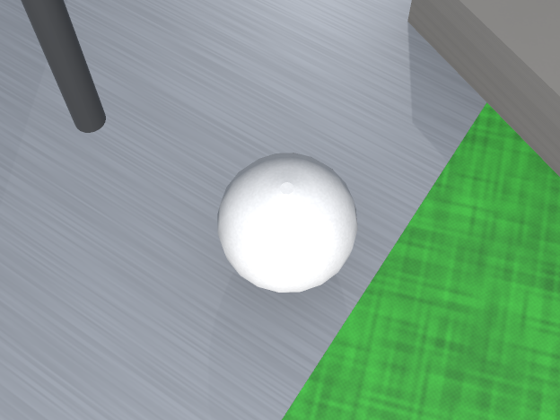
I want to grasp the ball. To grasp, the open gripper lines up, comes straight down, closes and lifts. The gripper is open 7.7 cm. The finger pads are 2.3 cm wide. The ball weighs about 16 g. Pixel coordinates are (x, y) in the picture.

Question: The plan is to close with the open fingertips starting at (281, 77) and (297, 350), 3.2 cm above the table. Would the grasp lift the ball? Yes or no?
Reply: No
